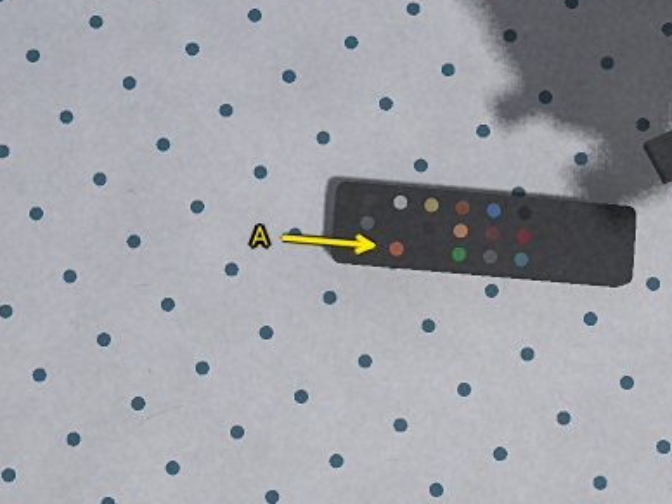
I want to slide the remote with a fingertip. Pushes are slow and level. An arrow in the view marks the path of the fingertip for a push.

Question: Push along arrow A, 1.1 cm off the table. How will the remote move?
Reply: It slides along with almost no turn.
